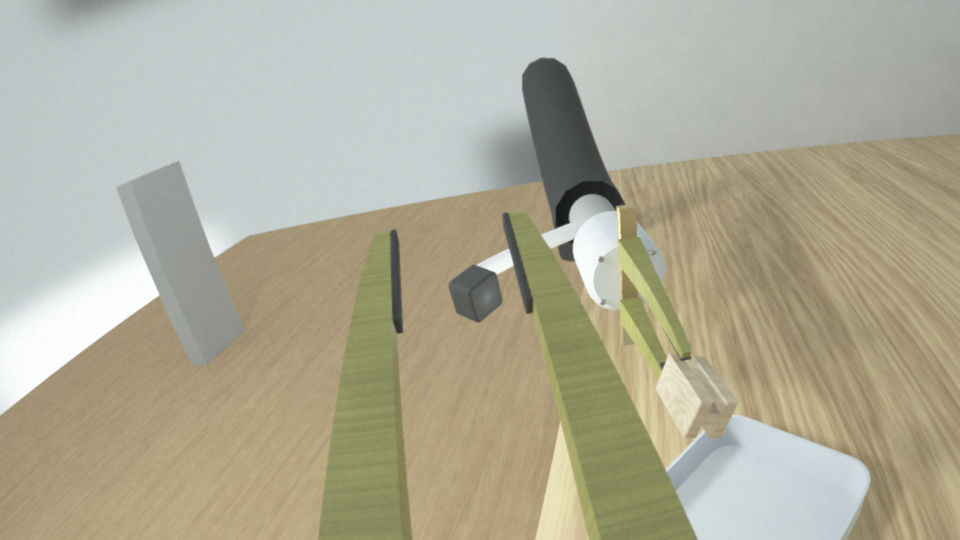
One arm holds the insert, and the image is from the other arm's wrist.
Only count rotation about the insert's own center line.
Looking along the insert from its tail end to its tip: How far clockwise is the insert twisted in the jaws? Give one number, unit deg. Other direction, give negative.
-18
